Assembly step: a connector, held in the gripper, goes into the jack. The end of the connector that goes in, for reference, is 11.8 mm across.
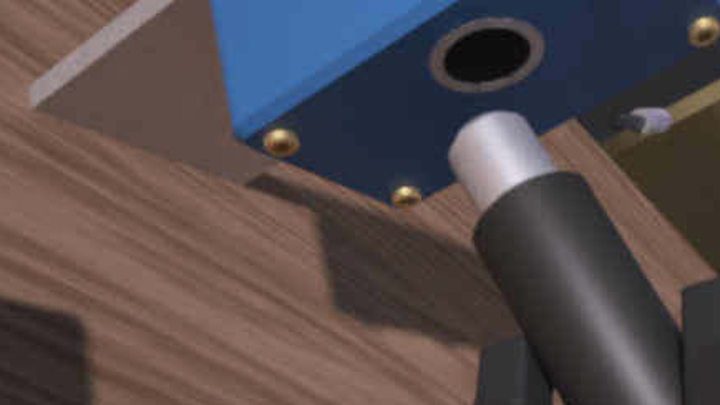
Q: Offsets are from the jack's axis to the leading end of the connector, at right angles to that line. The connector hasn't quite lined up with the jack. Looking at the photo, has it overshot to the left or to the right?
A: It has overshot to the left.
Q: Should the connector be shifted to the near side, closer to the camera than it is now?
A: Yes
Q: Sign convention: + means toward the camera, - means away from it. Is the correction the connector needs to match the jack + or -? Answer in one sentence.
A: The correction is +.
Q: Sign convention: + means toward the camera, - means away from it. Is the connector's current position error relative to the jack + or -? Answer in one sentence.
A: The error is -.
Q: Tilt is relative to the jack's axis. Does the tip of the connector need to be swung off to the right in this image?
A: Yes.
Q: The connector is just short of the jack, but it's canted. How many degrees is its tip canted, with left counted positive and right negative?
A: +14.4°
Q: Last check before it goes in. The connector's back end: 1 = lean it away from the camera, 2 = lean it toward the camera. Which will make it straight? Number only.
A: 1
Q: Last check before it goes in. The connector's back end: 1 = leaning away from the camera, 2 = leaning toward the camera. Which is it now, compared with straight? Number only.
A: 2
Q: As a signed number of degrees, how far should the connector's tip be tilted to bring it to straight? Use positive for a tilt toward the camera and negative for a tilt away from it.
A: +3.5°
